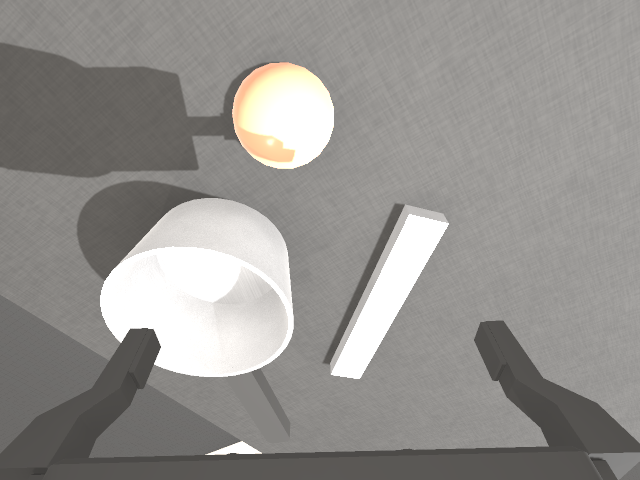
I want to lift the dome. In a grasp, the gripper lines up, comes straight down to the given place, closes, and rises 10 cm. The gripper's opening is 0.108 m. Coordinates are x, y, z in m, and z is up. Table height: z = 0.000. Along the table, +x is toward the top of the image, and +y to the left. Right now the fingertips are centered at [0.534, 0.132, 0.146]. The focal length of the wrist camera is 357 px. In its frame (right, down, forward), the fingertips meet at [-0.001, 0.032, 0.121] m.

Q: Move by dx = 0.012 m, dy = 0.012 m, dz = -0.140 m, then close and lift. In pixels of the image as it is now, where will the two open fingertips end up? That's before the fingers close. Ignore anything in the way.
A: [211, 148] and [380, 145]

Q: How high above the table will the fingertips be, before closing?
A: 0.006 m

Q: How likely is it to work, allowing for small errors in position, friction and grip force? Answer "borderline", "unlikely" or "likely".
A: borderline

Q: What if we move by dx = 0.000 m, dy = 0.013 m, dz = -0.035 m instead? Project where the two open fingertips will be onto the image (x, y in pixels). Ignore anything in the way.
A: [154, 270] and [413, 265]
